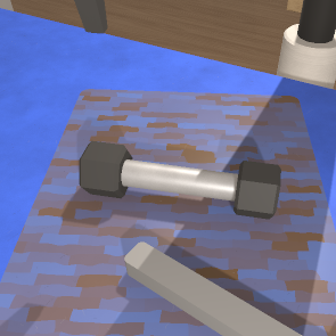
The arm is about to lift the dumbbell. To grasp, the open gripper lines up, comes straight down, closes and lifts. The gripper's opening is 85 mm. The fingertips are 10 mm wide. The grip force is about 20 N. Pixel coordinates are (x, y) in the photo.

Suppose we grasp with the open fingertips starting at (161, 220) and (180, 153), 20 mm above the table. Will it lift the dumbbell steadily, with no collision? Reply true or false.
true
